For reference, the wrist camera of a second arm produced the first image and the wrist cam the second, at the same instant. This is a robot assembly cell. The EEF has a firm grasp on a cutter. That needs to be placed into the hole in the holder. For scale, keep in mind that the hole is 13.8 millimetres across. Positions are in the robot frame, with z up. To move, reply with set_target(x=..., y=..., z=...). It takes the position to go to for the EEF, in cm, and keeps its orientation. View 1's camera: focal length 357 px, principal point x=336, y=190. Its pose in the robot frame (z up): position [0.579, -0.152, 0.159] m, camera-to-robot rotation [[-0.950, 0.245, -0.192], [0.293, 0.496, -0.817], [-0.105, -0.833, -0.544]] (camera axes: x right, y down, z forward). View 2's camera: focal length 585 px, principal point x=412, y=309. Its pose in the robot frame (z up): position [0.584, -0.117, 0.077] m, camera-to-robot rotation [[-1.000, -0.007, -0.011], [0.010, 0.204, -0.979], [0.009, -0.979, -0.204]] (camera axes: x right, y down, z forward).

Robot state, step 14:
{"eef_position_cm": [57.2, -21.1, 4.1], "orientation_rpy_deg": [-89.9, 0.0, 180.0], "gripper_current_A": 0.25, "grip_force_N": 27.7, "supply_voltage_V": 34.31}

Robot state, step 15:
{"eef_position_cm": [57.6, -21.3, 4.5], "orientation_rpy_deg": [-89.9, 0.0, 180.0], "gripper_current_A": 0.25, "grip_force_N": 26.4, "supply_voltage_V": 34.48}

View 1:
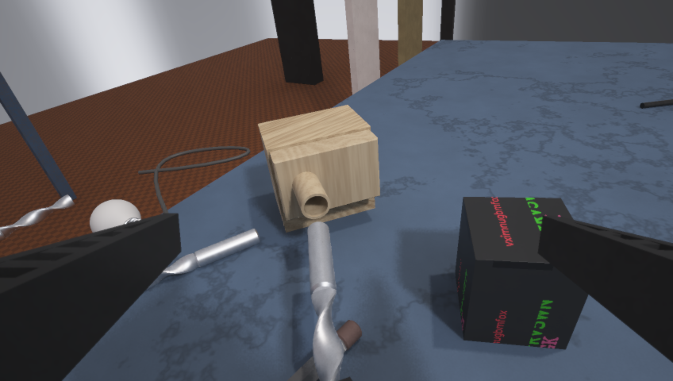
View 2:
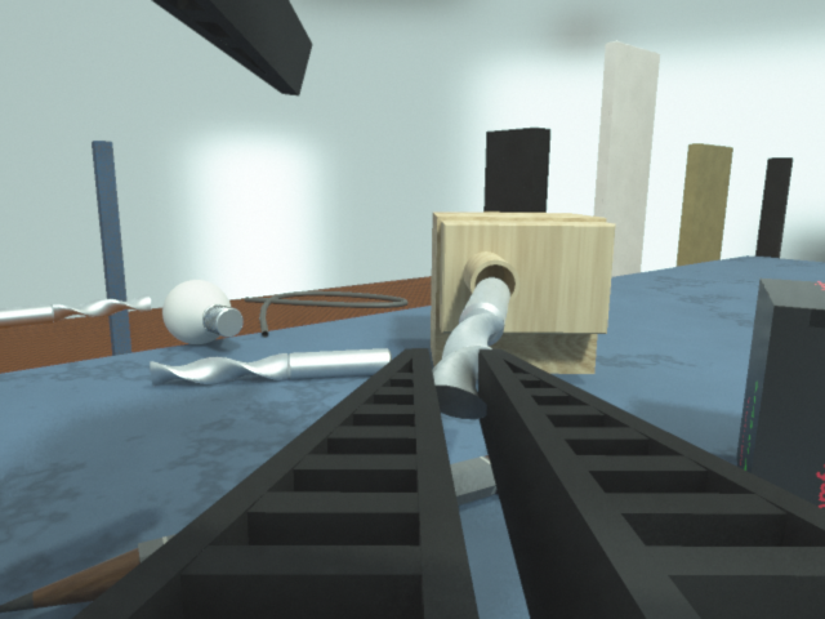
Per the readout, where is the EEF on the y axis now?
-21.3
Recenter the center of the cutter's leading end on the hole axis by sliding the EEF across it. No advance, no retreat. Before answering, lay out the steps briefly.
Now at [57.6, -21.3, 4.5]
Move by [-0.4, 0.0, 0.0]
x: 57.6 - 0.4 = 57.2
y: -21.3 + 0.0 = -21.3
z: 4.5 + 0.0 = 4.5
Answer: set_target(x=57.2, y=-21.3, z=4.5)
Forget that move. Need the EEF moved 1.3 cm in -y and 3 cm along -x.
set_target(x=54.6, y=-22.6, z=4.5)
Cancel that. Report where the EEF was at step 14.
[57.2, -21.1, 4.1]
